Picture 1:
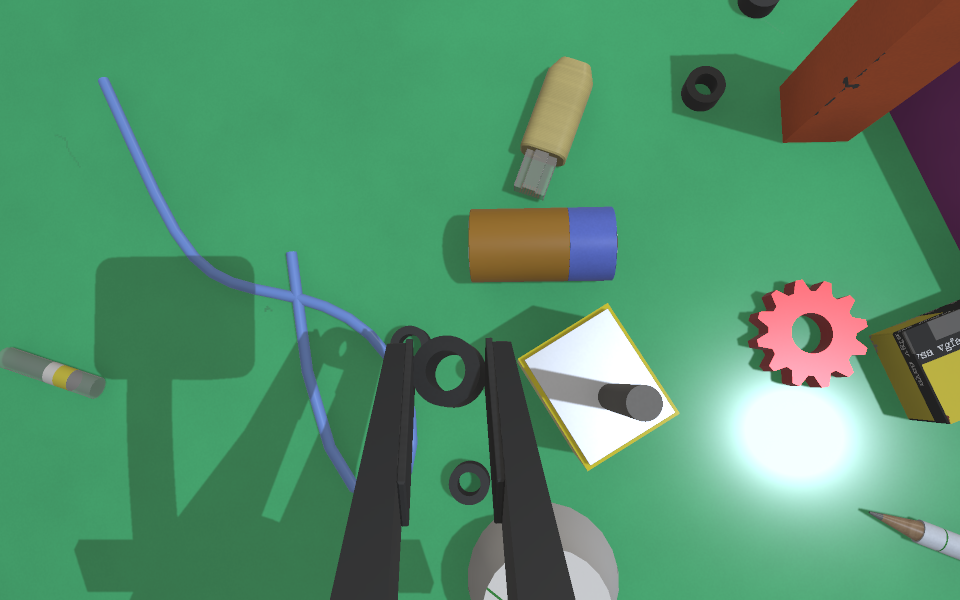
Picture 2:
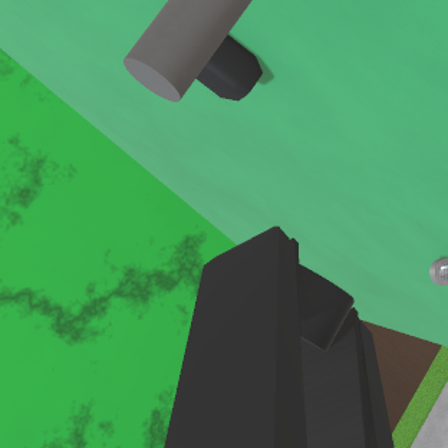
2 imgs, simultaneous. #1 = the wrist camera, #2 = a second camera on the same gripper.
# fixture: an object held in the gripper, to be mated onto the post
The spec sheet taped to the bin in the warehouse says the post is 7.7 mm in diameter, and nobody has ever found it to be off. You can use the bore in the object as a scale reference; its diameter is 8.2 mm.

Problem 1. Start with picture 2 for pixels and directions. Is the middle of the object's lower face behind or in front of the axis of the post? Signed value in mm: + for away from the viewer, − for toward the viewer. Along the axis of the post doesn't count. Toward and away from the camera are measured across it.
26.9
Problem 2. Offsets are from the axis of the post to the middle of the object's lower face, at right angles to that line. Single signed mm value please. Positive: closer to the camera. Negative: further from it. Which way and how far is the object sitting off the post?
-26.9
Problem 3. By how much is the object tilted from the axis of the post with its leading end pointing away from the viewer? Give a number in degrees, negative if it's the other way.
-7
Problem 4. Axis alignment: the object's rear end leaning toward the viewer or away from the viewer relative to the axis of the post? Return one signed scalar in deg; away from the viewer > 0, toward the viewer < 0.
7
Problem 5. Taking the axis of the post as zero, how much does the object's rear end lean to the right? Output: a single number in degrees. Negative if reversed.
3
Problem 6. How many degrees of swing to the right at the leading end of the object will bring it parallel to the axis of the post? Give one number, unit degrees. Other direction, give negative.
3
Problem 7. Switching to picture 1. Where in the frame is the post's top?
(644, 403)
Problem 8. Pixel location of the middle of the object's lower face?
(454, 374)
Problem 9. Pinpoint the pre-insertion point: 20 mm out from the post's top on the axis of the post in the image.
(665, 407)
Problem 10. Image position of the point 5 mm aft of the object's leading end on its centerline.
(449, 372)
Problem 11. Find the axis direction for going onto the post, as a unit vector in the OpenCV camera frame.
[0.06, 0.12, 0.99]
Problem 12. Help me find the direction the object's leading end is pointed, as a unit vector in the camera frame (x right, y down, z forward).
[0.17, 0.19, 0.97]
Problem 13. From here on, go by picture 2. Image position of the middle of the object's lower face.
(312, 275)
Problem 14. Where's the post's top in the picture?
(151, 80)
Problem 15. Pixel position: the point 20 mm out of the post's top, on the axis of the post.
(46, 223)
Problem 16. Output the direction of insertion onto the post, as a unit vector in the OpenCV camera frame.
[0.51, -0.81, 0.28]
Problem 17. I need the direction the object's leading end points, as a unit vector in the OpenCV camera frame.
[0.49, -0.86, 0.16]
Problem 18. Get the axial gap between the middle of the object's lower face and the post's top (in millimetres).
2.6 mm
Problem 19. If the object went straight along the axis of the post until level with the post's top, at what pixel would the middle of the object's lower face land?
(321, 260)
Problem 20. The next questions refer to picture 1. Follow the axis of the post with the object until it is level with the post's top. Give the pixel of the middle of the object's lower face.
(455, 374)
